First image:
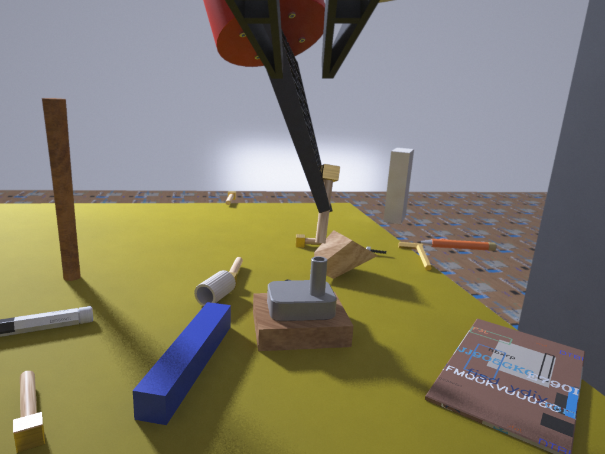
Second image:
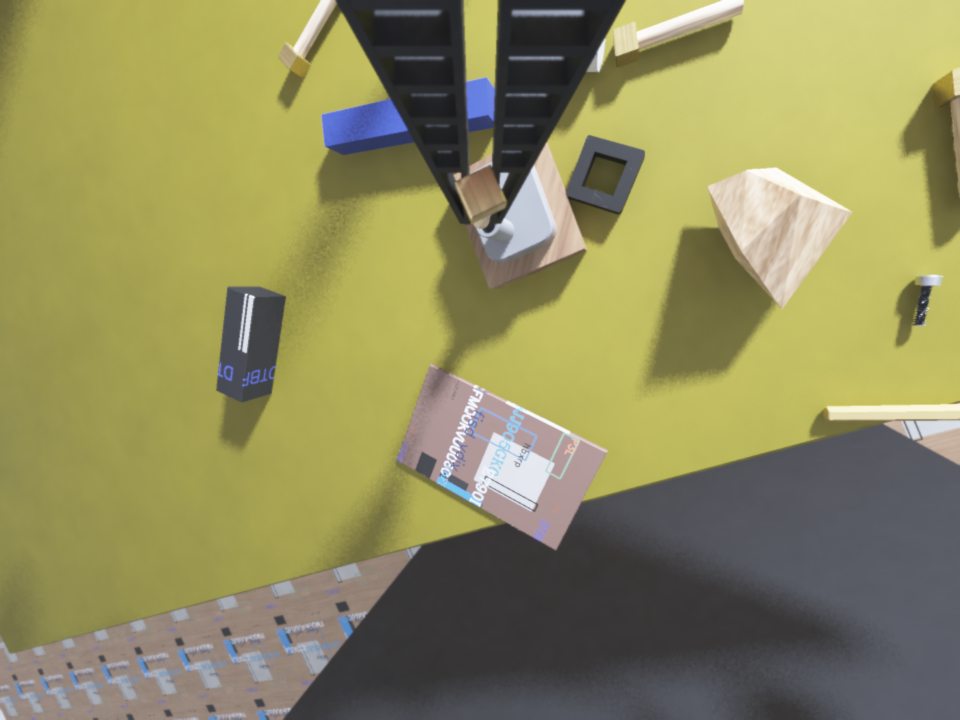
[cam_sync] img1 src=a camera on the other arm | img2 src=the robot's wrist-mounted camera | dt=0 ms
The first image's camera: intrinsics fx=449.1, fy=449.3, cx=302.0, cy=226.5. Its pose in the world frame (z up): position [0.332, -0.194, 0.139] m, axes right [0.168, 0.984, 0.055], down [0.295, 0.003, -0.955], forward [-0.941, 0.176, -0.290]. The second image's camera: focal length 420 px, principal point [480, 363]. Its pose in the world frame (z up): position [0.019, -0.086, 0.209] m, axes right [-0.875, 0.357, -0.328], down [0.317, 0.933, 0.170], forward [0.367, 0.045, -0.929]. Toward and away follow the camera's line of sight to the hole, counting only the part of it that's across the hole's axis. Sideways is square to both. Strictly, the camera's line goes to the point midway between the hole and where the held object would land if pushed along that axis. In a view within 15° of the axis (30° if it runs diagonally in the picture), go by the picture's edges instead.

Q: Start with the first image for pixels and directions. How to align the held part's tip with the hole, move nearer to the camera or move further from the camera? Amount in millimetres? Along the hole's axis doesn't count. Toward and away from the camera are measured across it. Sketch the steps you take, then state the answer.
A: The first image: tip at [320, 242], hole at [319, 259]
The second image: tip at [480, 219], hole at [487, 224]
Let g be the gap along the axis, d the offset away from the first image's camera, and s the offset to the right in the first image
s ≈ -0.2 mm
In the first image it looks 10.5 mm out along the axis: 0.93 g + 0.36 d = 10.5
In the second image it looks 3.0 mm out along the axis: 0.34 g - 0.79 d - 0.51 s = 3.0
Solving: g = 10.9 mm, d = 1.0 mm
Answer: nearer, 1.0 mm

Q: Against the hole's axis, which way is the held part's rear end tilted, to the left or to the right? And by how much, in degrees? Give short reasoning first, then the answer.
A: Tip at [320, 242]
50 mm back along its center line: [329, 167]
If it were straight, that would be at [325, 166]
The difference has a component of 4.1 px to the right
At about 1.57 px/mm, that's 4.1 / 1.57 = 2.6 mm
Its rear end leans asin(2.6 / 50) = 3° that way, so its tip points to the left
Answer: right, 3°

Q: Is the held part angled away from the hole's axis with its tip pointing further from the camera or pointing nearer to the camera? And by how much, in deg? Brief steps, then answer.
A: If it were straight, the held part would be seen about 71° from end-on
It's seen about 90° from end-on
Its rear end leans 90 - 71 = 19° further from the camera, so its tip points nearer to the camera
Answer: nearer, 19°
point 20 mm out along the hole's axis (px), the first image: [321, 229]
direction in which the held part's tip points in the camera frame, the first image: [-0.12, 0.99, -0.03]
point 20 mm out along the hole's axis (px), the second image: [470, 217]
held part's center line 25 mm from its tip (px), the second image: [480, 208]
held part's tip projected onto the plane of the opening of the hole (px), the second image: [489, 223]
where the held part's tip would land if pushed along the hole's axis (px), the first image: [319, 258]

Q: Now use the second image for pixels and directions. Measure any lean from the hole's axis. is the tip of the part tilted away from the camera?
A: yes
